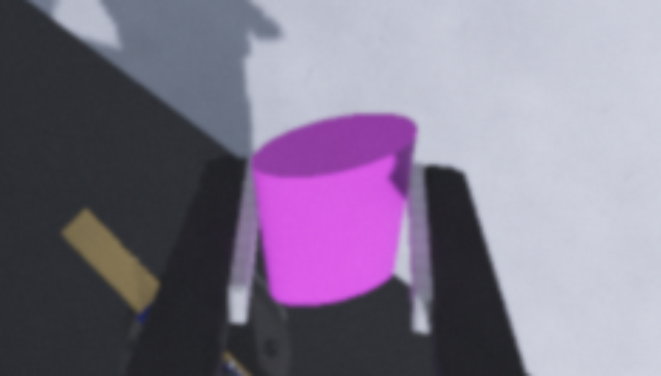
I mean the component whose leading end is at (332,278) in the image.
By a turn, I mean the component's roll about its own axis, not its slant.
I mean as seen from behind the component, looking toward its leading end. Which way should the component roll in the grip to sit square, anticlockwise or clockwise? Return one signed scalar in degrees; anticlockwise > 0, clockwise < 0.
-16

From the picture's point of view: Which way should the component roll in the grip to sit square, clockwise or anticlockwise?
clockwise

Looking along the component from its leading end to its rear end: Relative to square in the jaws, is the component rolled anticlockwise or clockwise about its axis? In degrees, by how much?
16 degrees clockwise

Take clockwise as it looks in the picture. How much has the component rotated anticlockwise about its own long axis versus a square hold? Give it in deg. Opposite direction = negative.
16
